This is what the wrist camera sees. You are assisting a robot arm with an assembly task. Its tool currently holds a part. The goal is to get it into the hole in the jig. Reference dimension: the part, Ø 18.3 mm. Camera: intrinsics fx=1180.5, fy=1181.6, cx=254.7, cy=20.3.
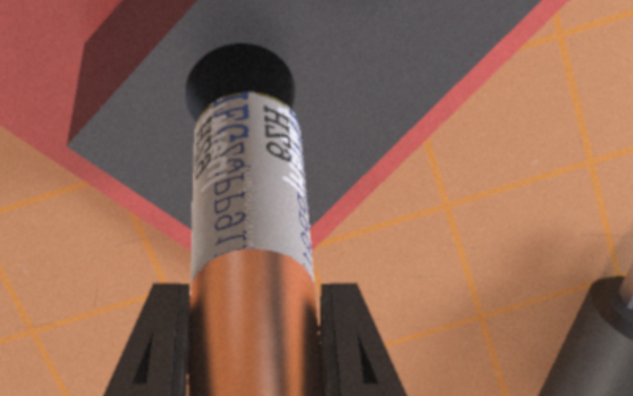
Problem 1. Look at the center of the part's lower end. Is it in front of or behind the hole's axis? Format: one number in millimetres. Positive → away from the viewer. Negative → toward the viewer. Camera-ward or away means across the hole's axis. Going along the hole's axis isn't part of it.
-1.2

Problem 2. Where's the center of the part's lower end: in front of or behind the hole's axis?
In front

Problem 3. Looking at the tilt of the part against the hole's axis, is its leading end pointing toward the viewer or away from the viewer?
Toward

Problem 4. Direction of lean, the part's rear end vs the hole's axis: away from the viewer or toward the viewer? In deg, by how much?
Away, 8 deg

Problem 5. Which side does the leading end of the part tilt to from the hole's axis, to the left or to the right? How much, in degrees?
Right, 2 deg

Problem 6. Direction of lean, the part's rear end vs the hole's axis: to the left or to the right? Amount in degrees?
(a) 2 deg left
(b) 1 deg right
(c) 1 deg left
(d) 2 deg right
a
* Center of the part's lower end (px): (247, 133)
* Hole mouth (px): (240, 92)
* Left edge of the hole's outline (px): (185, 97)
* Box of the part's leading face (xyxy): [194, 91, 300, 174]
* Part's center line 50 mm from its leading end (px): (255, 361)
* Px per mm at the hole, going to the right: 5.4
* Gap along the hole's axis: 17.2 mm
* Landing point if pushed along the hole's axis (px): (242, 86)
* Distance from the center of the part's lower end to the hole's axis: 1.3 mm
